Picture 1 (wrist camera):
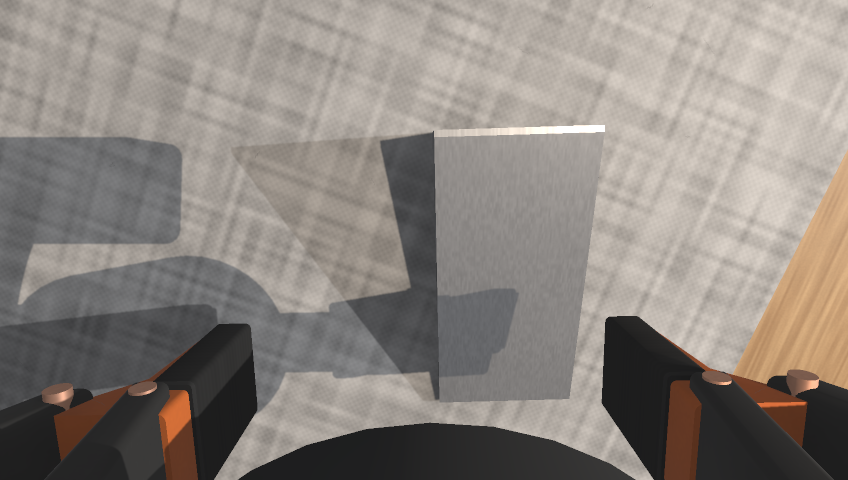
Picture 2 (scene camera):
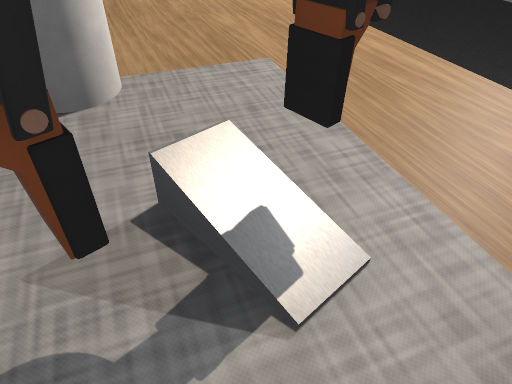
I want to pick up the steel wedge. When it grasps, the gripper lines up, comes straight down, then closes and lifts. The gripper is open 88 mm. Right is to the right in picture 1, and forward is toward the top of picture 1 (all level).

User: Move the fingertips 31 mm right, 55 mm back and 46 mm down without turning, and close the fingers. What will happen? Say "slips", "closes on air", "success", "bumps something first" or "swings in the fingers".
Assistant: closes on air
